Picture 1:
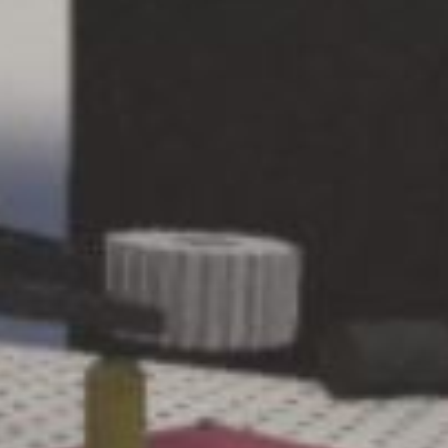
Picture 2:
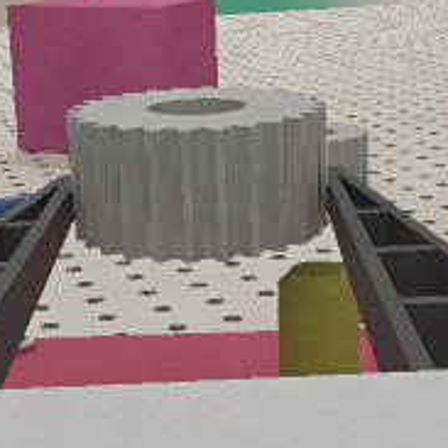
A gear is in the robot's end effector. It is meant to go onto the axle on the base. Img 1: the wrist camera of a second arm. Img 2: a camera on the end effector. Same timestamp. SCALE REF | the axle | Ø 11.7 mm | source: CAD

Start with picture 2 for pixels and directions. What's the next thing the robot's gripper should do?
Move the gear 16.4 mm to the right and 6.6 mm nearer to the camera. Then slide it straight on.
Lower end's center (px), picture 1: (200, 332)
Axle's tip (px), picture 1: (115, 361)
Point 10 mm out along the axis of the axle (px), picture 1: (116, 308)
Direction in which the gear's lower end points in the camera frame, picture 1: [-0.07, 0.95, 0.30]
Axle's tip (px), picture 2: (318, 268)
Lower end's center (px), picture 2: (202, 225)
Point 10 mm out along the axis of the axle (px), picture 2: (317, 199)
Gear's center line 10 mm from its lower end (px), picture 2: (199, 157)
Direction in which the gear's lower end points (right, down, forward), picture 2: [0.03, 0.97, 0.23]
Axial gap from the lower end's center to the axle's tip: 5.0 mm
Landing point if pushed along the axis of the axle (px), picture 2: (203, 258)
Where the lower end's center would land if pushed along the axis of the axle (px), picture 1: (199, 358)
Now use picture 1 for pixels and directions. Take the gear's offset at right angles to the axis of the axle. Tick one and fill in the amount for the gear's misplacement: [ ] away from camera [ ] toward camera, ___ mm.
Away from camera, 7.7 mm
